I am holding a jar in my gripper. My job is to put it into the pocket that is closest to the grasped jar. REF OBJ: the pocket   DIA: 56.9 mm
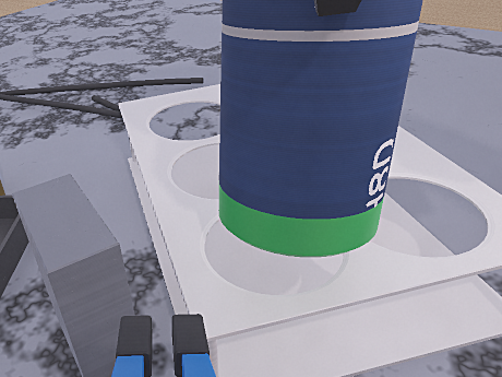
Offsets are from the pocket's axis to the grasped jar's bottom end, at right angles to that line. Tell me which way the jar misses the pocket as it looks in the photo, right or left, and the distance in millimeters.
Right, 8.0 millimeters
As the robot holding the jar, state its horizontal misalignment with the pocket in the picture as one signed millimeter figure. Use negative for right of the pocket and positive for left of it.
-8.0 mm
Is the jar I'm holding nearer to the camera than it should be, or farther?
It's nearer than it should be.
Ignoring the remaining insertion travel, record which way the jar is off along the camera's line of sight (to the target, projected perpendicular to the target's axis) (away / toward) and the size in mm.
Toward, 11.0 mm
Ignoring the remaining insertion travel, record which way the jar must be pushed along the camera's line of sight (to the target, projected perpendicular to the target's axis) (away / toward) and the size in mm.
Away, 11.0 mm
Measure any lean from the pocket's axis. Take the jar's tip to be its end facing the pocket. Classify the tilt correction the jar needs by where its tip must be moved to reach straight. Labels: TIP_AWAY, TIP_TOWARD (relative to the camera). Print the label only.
TIP_AWAY
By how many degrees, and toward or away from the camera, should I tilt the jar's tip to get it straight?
10 degrees, away from the camera.
